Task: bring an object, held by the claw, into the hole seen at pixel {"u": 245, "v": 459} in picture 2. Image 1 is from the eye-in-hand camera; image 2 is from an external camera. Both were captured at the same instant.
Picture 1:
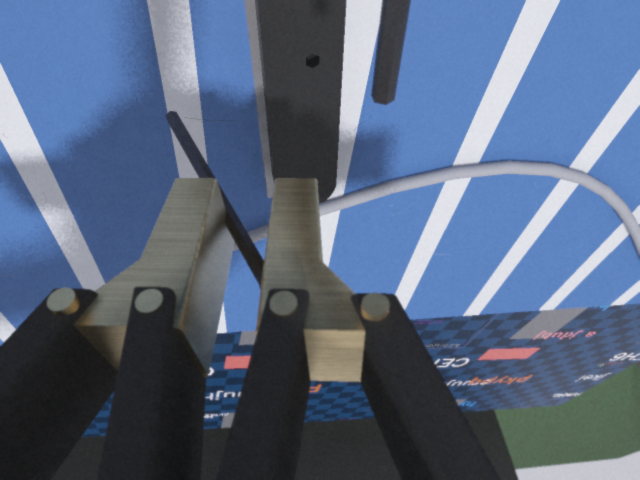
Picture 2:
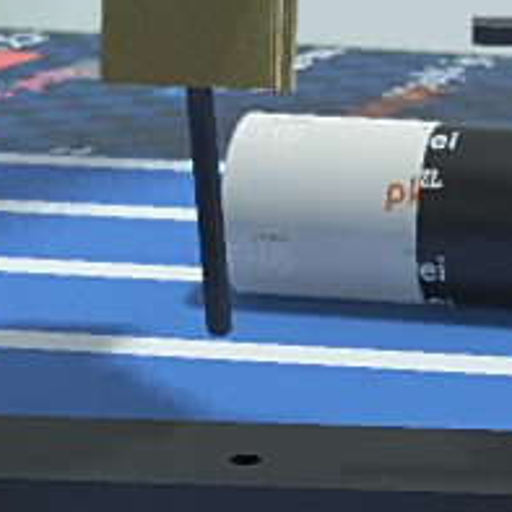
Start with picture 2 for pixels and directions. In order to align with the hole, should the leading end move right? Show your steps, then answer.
Leading end at (219, 331), hole at (245, 459)
Gap along the axis ≈ 3.5 mm
Pushed straight in, it lands at (219, 354)
Its miss has a component of 24.1 px left
Scale that way ≈ 7.29 px/mm
Offset = 24.1 / 7.29 = 3.3 mm
So: yes
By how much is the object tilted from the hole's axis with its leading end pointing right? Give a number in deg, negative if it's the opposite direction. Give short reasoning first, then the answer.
Leading end at (219, 331)
30 mm back along its center line: (205, 157)
If it were straight, that would be at (217, 131)
The difference has a component of 12.1 px left
At about 7.11 px/mm, that's 12.1 / 7.11 = 1.7 mm
Its back end leans asin(1.7 / 30) = 3° that way, so its leading end points right
So: +3
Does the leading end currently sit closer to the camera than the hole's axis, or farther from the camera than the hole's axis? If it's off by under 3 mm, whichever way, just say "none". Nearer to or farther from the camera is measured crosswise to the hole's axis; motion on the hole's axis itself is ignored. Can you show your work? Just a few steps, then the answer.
Picture 2: leading end at (219, 331), hole at (245, 459)
Picture 1: leading end at (171, 115), hole at (312, 61)
Let g be the gap along the axis, d the offset away from picture 2's camera, and s the offset to the right in picture 2
s ≈ -3.3 mm
In picture 2 it looks 18.6 mm out along the axis: 0.93 g + 0.37 d = 18.6
In picture 1 it looks -42.0 mm across the axis (right is positive): -0.99 d + 0.13 s = -42.0
Solving: g = 3.3 mm, d = 42.0 mm
So: farther
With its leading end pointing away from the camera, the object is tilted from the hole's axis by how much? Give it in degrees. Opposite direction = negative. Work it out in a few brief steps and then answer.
If it were straight, the object would be seen about 71° from end-on
It's seen about 54° from end-on
Its back end leans 71 - 54 = 17° closer to the camera, so its leading end points farther from the camera
So: +17
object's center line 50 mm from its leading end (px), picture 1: (243, 242)
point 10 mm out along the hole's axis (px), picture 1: (319, 82)
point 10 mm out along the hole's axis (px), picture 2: (244, 386)
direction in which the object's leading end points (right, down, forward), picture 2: [0.01, 0.87, 0.50]
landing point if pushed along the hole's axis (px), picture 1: (171, 107)
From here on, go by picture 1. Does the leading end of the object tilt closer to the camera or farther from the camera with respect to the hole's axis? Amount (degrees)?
closer, 1 degree
